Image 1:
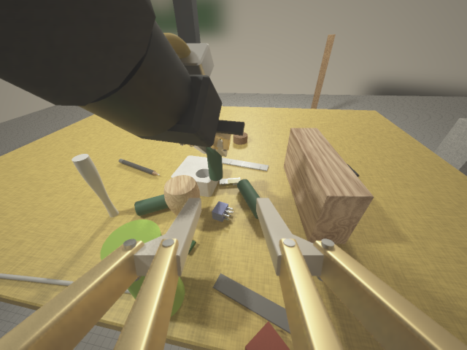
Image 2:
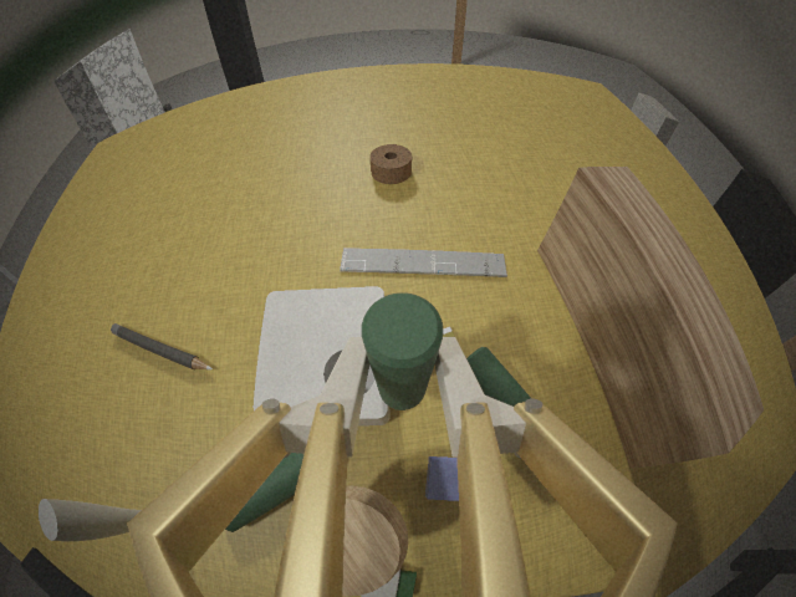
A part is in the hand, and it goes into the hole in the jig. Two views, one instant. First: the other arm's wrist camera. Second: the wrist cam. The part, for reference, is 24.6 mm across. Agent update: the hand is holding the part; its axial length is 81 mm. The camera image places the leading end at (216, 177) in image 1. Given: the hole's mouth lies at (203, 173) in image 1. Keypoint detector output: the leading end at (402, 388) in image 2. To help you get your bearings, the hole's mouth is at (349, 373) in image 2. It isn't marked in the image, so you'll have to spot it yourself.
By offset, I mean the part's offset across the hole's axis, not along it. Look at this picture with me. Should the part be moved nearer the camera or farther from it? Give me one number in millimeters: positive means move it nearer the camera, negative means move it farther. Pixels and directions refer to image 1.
-20.2 mm
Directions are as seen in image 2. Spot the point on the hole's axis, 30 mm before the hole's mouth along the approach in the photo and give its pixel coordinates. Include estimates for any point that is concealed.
(339, 355)
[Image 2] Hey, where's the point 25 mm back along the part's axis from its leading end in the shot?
(402, 375)
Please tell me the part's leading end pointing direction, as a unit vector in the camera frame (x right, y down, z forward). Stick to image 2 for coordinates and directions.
[0.00, 0.50, 0.87]
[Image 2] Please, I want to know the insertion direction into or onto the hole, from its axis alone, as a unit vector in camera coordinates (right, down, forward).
[0.00, 0.50, 0.87]
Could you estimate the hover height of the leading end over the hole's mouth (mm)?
2.3 mm
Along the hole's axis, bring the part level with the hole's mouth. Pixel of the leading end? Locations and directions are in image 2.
(402, 389)
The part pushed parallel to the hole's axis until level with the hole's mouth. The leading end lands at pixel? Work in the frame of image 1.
(216, 178)
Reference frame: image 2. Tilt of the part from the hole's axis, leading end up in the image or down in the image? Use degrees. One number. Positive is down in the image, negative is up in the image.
0.0
